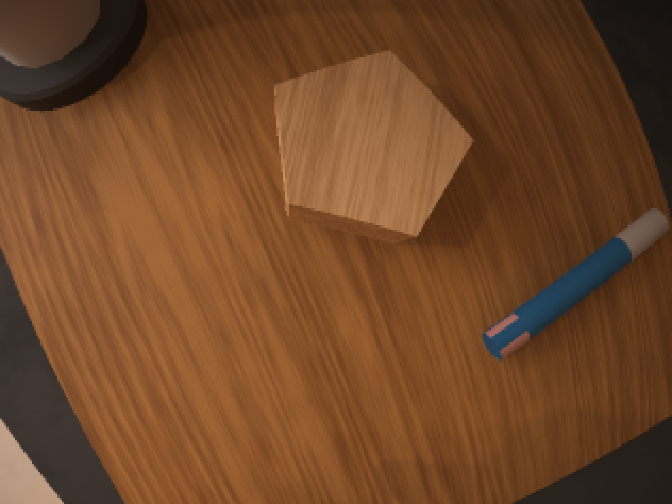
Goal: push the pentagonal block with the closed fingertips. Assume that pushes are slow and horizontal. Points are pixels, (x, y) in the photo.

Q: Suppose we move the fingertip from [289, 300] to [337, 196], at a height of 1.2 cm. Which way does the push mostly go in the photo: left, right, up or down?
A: up

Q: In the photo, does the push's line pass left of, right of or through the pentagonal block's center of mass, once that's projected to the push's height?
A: Through it

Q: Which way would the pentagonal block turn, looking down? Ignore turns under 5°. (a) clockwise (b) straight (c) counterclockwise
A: b
